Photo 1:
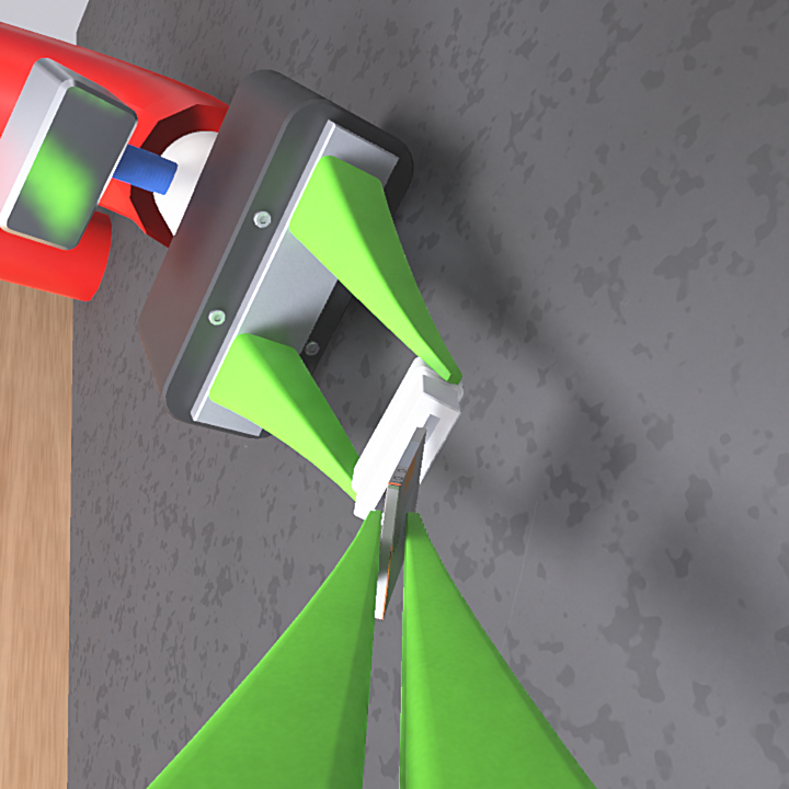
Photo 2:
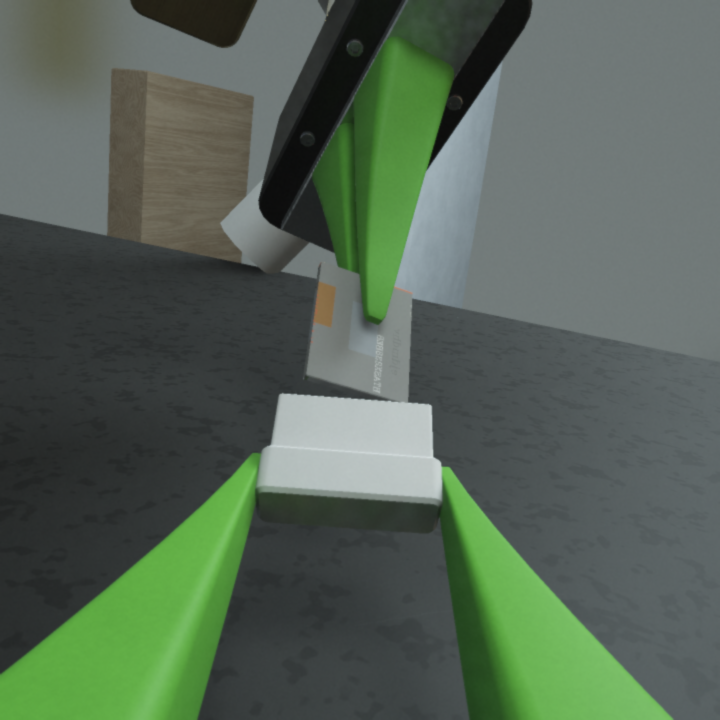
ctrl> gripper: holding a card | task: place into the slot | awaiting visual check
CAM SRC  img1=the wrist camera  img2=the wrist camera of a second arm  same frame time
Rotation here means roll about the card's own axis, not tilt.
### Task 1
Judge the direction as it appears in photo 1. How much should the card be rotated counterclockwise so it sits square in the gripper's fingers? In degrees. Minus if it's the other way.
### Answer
+3.3
